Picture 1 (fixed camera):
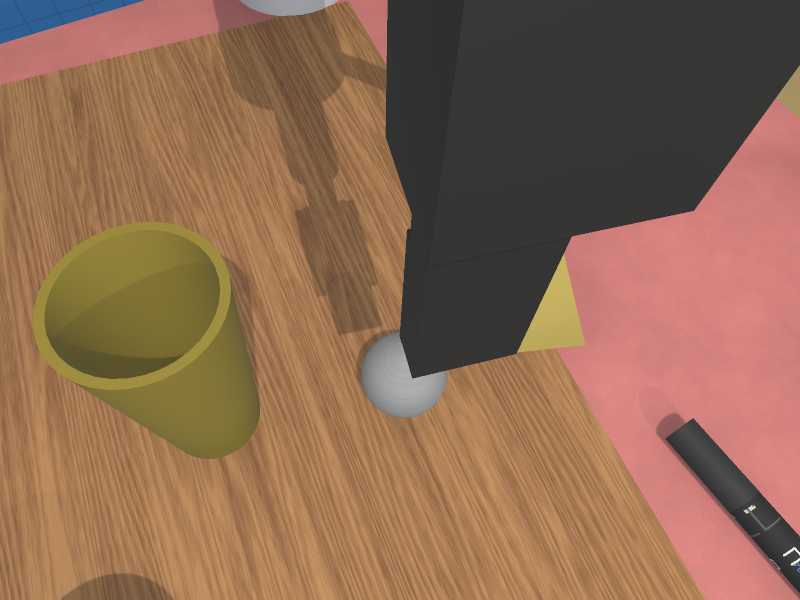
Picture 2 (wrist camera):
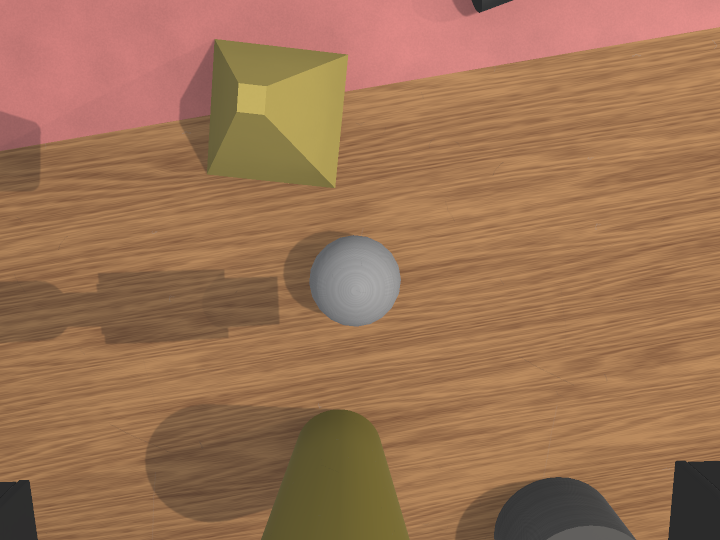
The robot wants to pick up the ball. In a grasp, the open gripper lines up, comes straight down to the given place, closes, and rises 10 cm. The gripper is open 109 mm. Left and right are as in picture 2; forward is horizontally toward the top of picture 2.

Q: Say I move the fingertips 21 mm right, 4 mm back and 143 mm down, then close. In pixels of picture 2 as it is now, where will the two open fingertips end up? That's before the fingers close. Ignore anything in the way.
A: (271, 324) and (529, 318)

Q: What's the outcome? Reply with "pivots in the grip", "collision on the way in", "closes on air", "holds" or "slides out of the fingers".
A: slides out of the fingers

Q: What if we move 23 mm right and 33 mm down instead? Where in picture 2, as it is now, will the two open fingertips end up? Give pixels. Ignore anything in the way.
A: (216, 442) and (688, 428)
